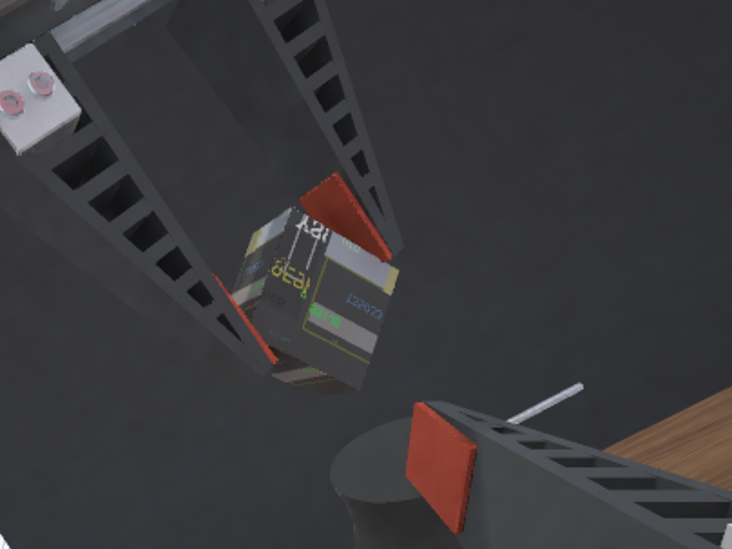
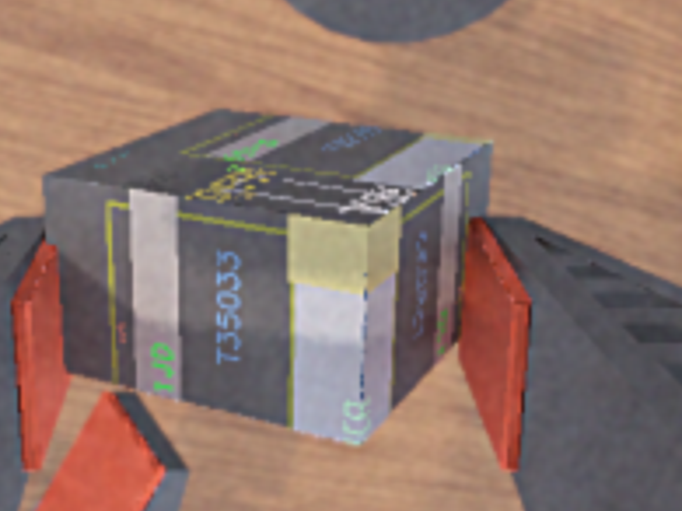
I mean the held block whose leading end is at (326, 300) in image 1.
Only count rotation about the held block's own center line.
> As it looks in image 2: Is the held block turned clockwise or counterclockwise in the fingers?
clockwise
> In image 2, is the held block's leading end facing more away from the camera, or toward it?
away
